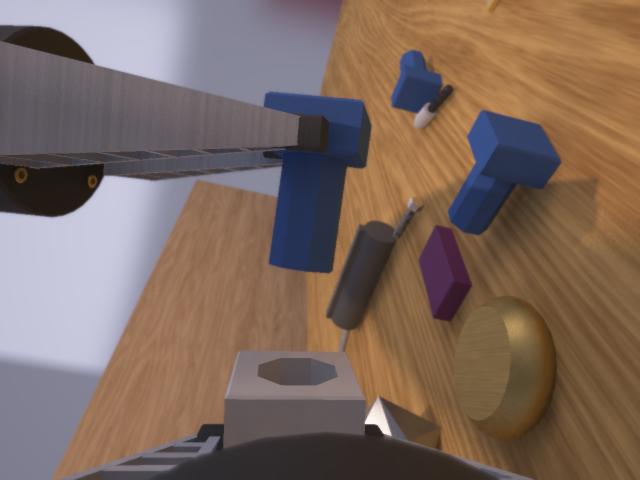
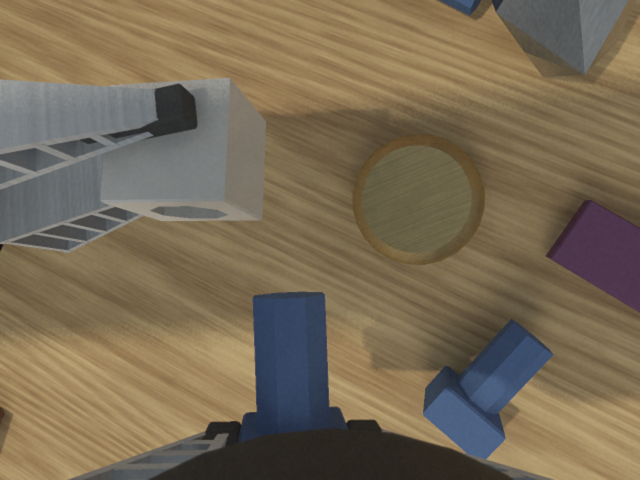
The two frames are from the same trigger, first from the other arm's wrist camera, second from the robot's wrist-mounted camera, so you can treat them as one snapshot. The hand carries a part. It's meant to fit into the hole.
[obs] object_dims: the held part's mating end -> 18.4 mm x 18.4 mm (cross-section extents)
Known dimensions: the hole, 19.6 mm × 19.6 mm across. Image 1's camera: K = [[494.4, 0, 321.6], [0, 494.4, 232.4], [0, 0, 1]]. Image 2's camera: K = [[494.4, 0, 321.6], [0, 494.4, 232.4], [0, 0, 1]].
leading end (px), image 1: [301, 267]
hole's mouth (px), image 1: [297, 370]
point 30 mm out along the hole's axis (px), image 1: [301, 251]
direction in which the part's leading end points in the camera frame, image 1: [-0.14, 0.99, 0.02]
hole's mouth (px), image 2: [189, 212]
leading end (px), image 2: [288, 294]
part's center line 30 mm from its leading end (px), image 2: [293, 410]
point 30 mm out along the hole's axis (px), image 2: [183, 323]
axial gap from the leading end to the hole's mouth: 22 mm
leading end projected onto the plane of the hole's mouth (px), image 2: [291, 212]
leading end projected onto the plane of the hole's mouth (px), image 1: [298, 338]

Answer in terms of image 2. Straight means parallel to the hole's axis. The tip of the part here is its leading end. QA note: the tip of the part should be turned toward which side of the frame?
Right

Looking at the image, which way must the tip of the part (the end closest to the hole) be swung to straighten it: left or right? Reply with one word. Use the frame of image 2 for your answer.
right

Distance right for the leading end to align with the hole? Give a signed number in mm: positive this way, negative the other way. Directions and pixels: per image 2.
-27

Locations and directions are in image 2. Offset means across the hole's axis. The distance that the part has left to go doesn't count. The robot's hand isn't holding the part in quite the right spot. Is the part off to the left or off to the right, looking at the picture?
It's off to the right.

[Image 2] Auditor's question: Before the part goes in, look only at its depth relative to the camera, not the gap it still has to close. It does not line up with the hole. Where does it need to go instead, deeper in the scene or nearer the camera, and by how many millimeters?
Deeper in the scene, 9 mm

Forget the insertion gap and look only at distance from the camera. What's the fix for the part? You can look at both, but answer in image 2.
Move it away from the camera.

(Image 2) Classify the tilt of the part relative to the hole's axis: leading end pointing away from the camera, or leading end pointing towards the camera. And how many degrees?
towards, 5 degrees

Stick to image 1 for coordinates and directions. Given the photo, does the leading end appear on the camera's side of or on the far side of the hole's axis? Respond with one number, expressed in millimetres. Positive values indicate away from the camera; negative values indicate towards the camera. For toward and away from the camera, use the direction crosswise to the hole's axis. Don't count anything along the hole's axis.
29
